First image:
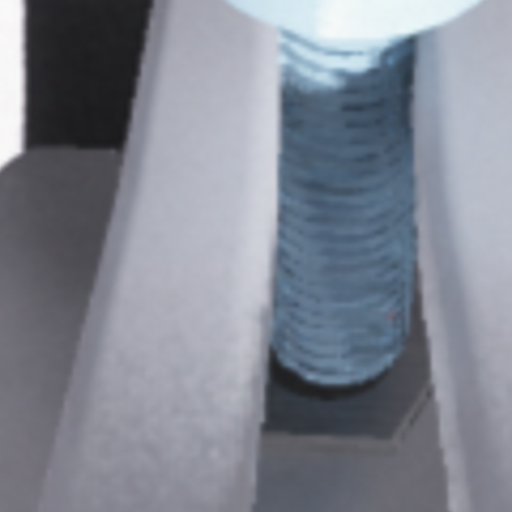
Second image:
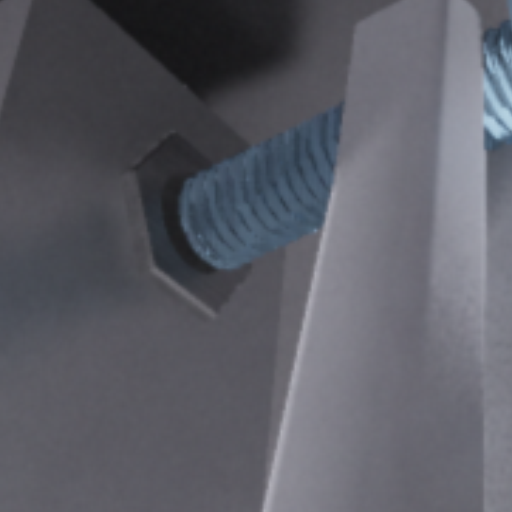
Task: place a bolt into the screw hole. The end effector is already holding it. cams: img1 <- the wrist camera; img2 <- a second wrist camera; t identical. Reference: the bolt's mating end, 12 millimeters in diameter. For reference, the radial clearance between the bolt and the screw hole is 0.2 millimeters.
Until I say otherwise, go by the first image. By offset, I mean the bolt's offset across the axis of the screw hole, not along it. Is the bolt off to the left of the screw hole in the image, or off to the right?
It's off to the right.
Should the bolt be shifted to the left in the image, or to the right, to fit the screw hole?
It should be shifted to the left.
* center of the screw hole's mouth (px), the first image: [322, 333]
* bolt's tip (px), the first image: [336, 324]
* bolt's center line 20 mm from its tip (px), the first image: [341, 175]
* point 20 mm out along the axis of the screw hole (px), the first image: [348, 186]
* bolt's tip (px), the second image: [212, 222]
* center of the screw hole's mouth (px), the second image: [196, 221]
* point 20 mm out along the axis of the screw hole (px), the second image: [339, 165]
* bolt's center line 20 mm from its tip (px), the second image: [347, 158]
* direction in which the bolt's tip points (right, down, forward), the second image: [-0.81, 0.42, 0.42]
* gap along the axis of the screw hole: 1.6 mm
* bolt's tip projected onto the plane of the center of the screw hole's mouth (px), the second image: [201, 226]
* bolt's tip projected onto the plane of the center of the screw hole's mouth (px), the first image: [334, 335]
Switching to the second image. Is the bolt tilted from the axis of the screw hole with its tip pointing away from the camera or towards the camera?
away
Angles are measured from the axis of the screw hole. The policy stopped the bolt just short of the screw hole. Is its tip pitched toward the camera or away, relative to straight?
Its tip is pitched away from the camera.
